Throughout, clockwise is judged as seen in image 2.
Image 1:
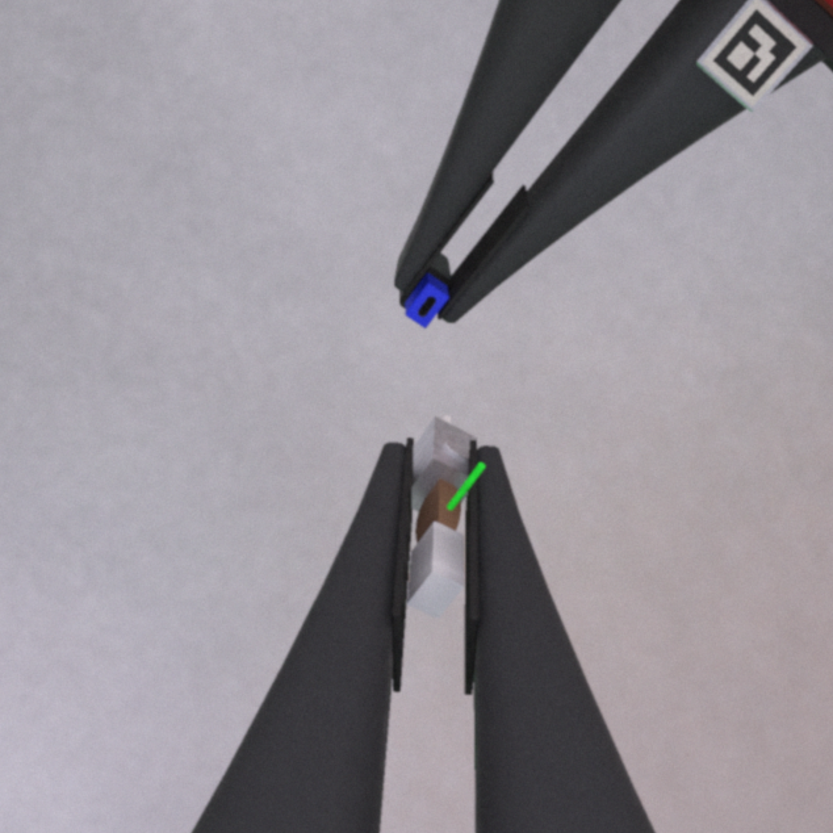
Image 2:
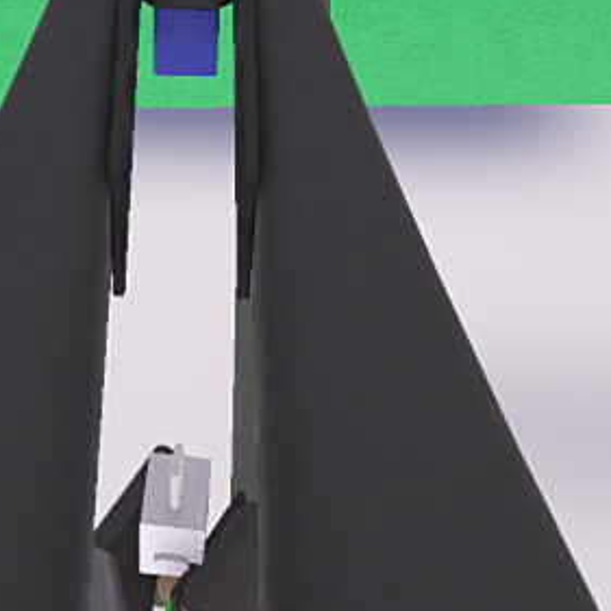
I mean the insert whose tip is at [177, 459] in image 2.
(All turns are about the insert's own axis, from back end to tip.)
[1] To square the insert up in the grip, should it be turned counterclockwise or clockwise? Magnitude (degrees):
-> 29° clockwise
